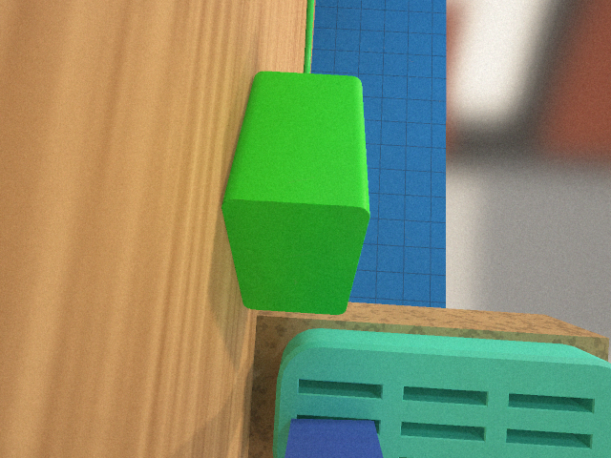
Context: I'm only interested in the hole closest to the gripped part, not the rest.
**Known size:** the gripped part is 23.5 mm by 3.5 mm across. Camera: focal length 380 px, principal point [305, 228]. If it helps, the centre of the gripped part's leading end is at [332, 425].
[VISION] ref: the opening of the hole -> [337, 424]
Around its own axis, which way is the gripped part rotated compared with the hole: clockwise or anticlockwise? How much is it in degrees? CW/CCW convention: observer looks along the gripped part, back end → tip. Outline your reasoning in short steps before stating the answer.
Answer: Across its tip, its midline runs from [291, 424] to [373, 426]
Matched to the hole, that would run from [291, 421] to [373, 428]
So it's rolled about 4° anticlockwise
=> anticlockwise, 4°
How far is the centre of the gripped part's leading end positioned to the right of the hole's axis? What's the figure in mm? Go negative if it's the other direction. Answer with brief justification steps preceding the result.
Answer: Tip at [332, 425], hole at [337, 424]
Gap along the axis ≈ 0.6 mm
Pushed straight in, it lands at [332, 424]
Its miss has a component of 5.4 px to the left
Scale that way ≈ 3.47 px/mm
Offset = 5.4 / 3.47 = 1.6 mm
=> -1.6
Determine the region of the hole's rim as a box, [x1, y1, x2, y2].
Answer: [295, 415, 379, 434]
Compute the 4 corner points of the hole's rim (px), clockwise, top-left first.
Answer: [296, 415], [379, 420], [378, 434], [295, 428]
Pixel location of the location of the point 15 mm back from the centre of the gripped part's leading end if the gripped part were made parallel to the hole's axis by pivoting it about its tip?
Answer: [335, 456]
